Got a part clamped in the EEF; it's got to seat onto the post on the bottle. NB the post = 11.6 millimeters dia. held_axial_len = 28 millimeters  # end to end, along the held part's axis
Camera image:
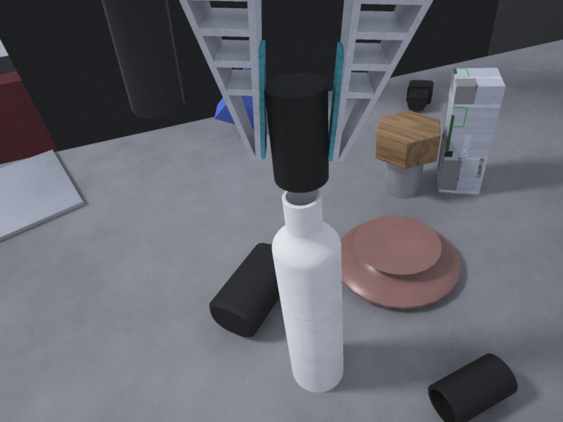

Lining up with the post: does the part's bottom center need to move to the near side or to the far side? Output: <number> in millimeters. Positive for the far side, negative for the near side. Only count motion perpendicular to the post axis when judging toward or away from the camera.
-4.5

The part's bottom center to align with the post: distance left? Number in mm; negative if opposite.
0.5

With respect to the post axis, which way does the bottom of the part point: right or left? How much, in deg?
Left, 1°
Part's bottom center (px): [301, 177]
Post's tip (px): [301, 195]
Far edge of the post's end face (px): [300, 184]
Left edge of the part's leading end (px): [274, 179]
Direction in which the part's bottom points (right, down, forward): [0.08, 0.77, 0.63]
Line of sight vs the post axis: 53°
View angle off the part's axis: 56°
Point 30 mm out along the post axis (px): [292, 98]
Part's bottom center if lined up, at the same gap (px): [300, 186]
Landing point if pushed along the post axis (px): [302, 186]
